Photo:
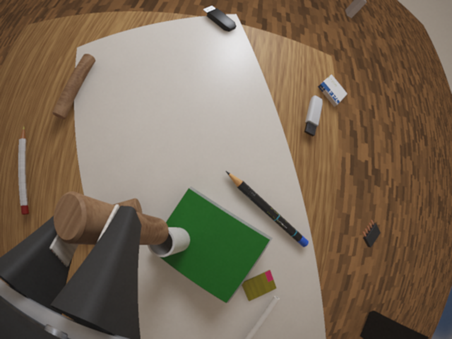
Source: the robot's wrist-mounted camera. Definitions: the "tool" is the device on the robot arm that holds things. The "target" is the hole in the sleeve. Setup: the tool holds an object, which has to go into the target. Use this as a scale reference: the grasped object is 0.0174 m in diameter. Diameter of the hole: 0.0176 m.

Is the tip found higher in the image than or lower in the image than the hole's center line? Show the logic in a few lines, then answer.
Tip at (156, 231), hole at (160, 242)
Gap along the axis ≈ 5.3 mm
Pushed straight in, it lands at (160, 231)
Its miss has a component of 11.0 px up in the image
Scale that way ≈ 1.49 px/mm
Offset = 11.0 / 1.49 = 7.4 mm
Answer: Higher
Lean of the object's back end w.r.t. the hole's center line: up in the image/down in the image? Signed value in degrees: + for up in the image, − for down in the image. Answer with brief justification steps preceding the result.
Tip at (156, 231)
50 mm back along its center line: (109, 224)
If it were straight, that would be at (110, 230)
The difference has a component of 5.3 px up in the image
At about 2.36 px/mm, that's 5.3 / 2.36 = 2.2 mm
Its back end leans asin(2.2 / 50) = 3° that way, so its tip points down in the image
Answer: +3
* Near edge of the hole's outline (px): (172, 241)
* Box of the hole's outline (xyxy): [148, 229, 172, 255]
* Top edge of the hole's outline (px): (159, 229)
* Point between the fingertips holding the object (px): (102, 213)
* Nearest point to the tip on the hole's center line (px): (157, 242)
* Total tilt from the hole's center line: 3°
